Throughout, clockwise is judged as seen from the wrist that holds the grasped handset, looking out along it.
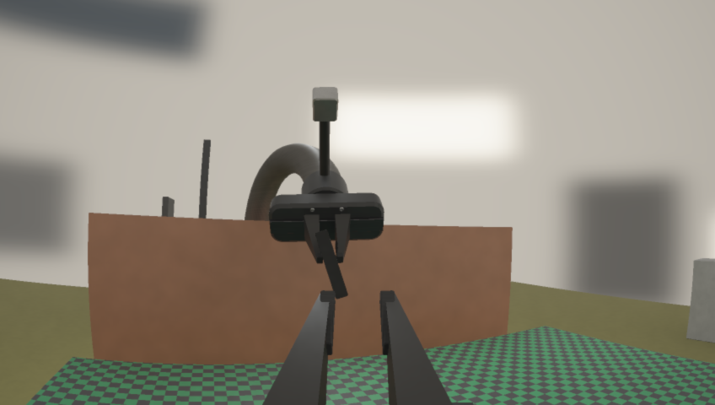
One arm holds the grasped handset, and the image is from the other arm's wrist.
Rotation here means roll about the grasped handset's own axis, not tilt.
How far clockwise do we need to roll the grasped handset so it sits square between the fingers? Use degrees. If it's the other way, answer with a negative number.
-16
